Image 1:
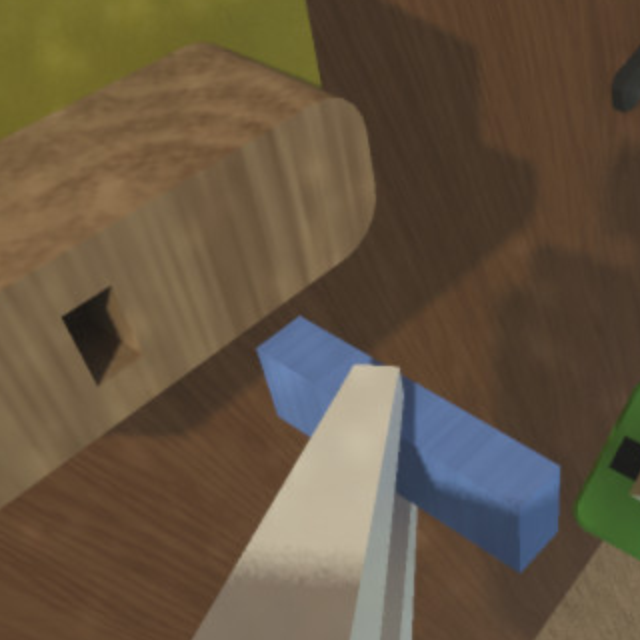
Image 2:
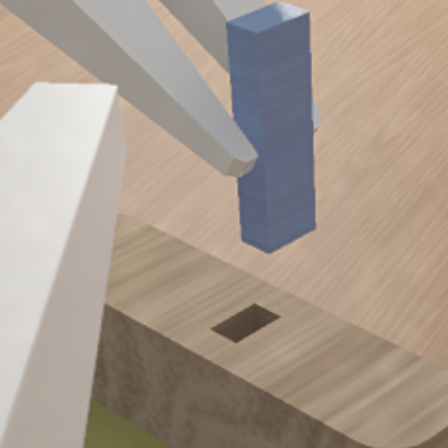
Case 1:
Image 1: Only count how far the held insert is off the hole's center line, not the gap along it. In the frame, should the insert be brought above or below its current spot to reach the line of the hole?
Below

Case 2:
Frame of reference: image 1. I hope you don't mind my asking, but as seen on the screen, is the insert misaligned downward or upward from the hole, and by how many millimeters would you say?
Upward, 9.0 mm

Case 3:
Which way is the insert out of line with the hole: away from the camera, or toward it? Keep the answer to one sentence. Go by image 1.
It is out of line away from the camera.

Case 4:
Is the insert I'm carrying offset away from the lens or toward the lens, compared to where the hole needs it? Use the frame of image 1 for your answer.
It's offset away from the lens.

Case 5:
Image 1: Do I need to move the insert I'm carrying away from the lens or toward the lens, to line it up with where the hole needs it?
I need to move it toward the lens.
